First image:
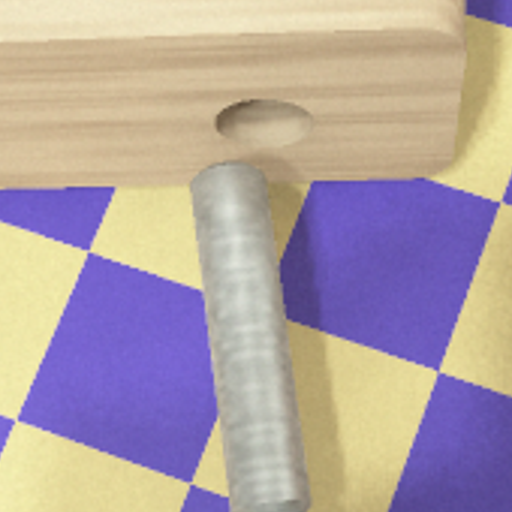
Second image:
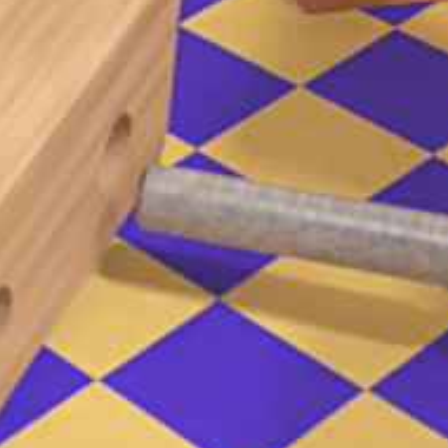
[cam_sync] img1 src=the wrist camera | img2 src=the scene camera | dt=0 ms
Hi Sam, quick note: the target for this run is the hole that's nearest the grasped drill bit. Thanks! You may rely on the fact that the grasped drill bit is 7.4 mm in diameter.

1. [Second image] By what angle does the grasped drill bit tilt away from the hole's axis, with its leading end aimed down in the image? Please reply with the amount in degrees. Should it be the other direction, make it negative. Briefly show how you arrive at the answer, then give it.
Leading end at [140, 194]
30 mm back along its center line: [424, 247]
If it were straight, that would be at [416, 274]
The difference has a component of 28.3 px up in the image
At about 9.57 px/mm, that's 28.3 / 9.57 = 3.0 mm
Its rear end leans asin(3.0 / 30) = 6° that way, so its leading end points down in the image
=> 6
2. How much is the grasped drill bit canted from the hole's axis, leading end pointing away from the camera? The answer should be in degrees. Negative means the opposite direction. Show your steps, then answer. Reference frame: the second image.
If it were straight, the grasped drill bit would be seen about 76° from end-on
It's seen about 82° from end-on
Its rear end leans 82 - 76 = 6° farther from the camera, so its leading end points closer to the camera
=> -6
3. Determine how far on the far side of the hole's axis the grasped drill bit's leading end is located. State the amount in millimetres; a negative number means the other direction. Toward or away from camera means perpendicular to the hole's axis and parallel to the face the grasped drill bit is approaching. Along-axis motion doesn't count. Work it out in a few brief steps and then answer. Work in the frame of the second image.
The second image: leading end at [140, 194], hole at [115, 153]
The first image: leading end at [227, 175], hole at [264, 123]
Let g be the gap along the axis, d the offset away from the second image's camera, and s the offset downward in the second image
s ≈ 3.7 mm
In the second image it looks 3.9 mm out along the axis: 0.97 g + 0.26 d = 3.9
In the first image it looks -3.6 mm across the axis (right is positive): 0.84 d - 0.55 s = -3.6
Solving: g = 4.5 mm, d = -1.9 mm
=> -1.9
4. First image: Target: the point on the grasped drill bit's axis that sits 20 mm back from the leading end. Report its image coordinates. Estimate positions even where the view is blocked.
[252, 369]
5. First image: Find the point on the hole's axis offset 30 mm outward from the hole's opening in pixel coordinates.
[262, 425]
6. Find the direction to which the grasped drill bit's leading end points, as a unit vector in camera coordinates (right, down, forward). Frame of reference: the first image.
[-0.14, -0.96, 0.24]
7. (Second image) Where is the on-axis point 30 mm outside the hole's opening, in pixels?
[384, 229]
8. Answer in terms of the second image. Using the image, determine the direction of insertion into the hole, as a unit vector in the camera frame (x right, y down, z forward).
[-0.86, -0.26, 0.44]
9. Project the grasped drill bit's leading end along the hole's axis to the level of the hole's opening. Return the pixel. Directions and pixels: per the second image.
[101, 183]
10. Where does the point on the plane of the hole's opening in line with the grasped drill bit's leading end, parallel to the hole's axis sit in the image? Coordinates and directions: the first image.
[227, 133]
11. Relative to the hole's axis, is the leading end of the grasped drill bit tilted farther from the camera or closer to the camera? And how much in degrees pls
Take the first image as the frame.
2° farther
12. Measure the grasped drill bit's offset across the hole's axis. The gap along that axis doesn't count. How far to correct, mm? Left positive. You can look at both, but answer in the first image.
-3.6 mm
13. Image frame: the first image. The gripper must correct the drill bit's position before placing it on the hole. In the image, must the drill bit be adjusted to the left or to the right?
To the right
